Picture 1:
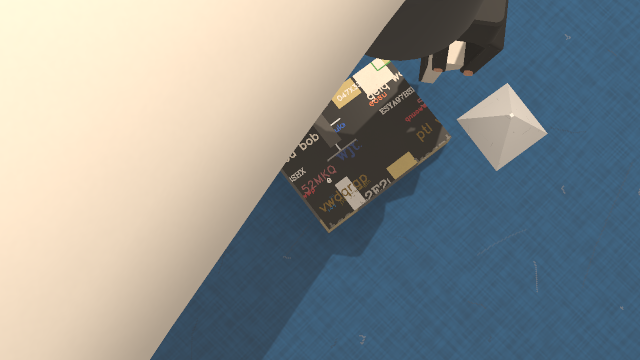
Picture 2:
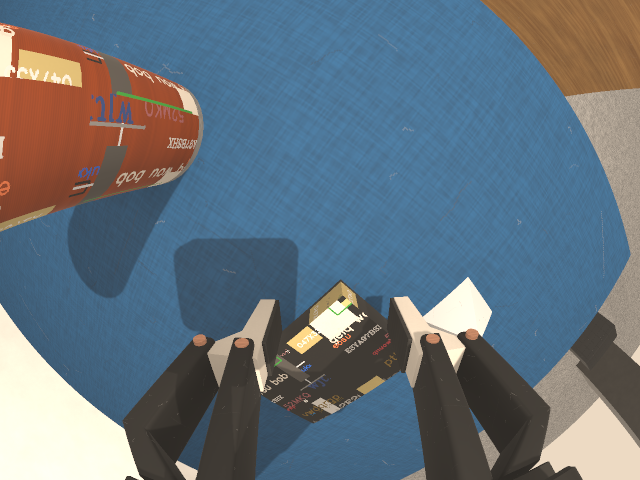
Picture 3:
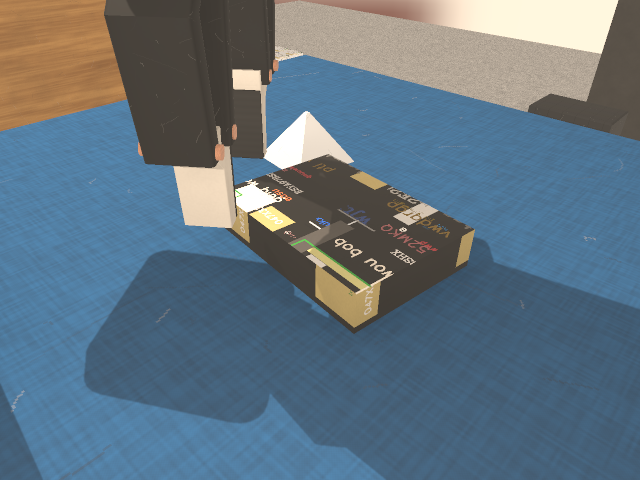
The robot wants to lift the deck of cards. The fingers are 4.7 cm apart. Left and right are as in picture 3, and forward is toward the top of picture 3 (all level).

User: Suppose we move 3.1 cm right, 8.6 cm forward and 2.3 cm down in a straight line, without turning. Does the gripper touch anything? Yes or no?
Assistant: Yes
